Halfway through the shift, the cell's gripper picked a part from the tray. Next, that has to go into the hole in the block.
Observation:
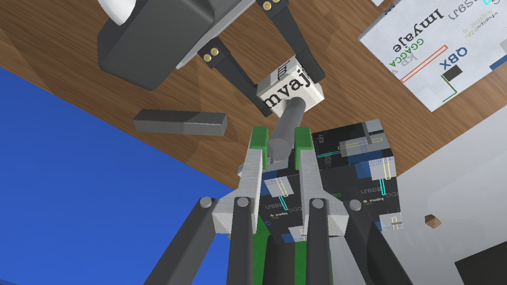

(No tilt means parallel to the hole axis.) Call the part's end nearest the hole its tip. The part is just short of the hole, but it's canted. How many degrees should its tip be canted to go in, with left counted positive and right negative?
+10°
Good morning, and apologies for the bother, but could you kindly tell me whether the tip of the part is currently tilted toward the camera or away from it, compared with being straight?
Away
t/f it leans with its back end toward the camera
true
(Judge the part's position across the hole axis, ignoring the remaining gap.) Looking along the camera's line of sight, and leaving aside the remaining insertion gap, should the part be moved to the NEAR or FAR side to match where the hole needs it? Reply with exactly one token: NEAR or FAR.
FAR
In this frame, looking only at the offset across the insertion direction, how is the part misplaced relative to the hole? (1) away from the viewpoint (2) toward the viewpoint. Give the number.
2
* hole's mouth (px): [288, 104]
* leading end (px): [296, 105]
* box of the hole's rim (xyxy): [279, 96, 298, 112]
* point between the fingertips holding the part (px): [281, 137]
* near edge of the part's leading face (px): [296, 96]
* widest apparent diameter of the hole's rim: 18 px
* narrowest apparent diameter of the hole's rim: 16 px
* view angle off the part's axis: 21°
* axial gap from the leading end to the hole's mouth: 6.4 mm
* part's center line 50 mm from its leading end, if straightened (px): [300, 143]
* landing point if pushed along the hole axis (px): [296, 101]
